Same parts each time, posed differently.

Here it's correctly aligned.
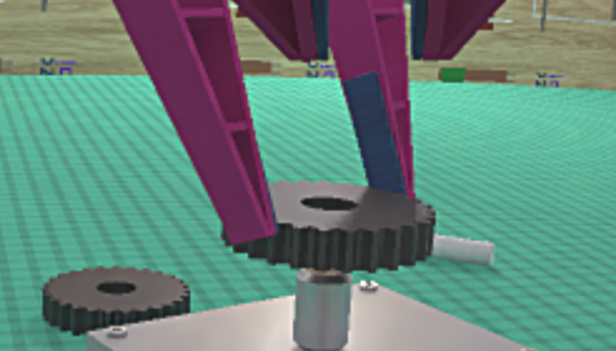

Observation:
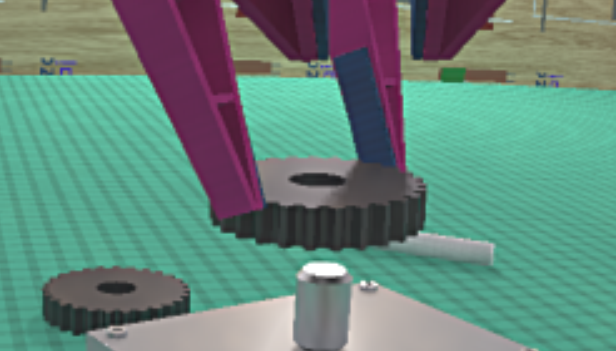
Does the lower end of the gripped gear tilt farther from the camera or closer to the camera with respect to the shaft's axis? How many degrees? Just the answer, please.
2° farther

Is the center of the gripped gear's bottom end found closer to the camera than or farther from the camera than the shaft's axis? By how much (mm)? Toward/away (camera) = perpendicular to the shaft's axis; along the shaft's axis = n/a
3.0 mm closer

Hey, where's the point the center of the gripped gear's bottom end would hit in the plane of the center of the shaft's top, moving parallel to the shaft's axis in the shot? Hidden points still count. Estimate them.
[313, 272]

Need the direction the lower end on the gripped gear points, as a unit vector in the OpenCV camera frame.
[-0.04, 0.95, 0.32]

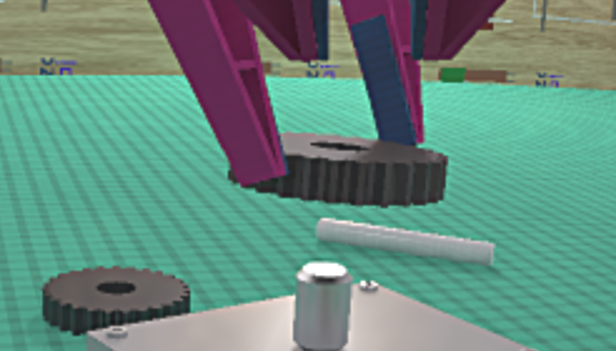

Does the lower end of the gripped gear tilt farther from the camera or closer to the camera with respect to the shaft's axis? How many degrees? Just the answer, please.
3° closer

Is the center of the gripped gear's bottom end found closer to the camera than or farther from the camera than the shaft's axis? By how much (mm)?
2.1 mm closer

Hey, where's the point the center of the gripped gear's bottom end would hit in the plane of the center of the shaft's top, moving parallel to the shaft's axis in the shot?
[330, 272]

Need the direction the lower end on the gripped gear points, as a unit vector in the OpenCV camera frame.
[-0.09, 0.97, 0.23]

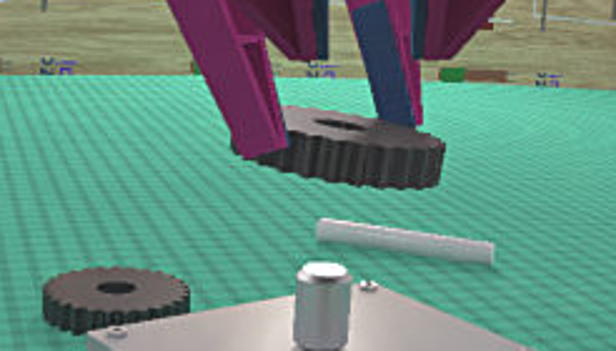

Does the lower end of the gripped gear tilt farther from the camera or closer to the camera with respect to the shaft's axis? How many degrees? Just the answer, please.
1° closer

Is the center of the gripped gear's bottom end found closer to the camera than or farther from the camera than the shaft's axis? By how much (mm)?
3.7 mm farther

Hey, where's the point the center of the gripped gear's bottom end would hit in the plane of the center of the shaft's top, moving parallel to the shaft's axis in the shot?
[327, 264]

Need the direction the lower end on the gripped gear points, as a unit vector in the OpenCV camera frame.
[-0.17, 0.95, 0.26]
